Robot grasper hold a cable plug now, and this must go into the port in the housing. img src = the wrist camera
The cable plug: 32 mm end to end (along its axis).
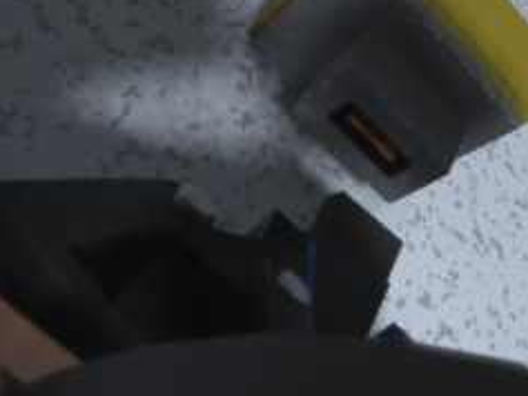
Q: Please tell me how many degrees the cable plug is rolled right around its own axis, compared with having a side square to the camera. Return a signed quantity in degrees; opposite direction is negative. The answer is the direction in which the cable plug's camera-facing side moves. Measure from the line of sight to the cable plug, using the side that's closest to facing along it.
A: 29

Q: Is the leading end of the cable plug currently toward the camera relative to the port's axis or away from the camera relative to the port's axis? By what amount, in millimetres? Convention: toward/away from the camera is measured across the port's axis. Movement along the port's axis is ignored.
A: Away, 3.0 mm

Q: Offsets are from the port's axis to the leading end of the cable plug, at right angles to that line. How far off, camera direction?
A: 3.0 mm too far from the camera.

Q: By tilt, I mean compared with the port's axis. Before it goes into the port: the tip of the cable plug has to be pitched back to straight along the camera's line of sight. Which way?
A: Away from the lens
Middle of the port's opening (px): [369, 140]
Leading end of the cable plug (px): [366, 218]
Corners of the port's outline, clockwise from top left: [331, 117], [349, 104], [407, 164], [388, 174]
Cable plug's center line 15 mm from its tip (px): [331, 291]
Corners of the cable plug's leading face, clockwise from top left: [326, 195], [343, 189], [404, 242], [387, 246]
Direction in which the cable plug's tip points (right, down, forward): [0.40, -0.86, 0.31]
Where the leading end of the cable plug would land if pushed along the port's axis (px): [392, 166]
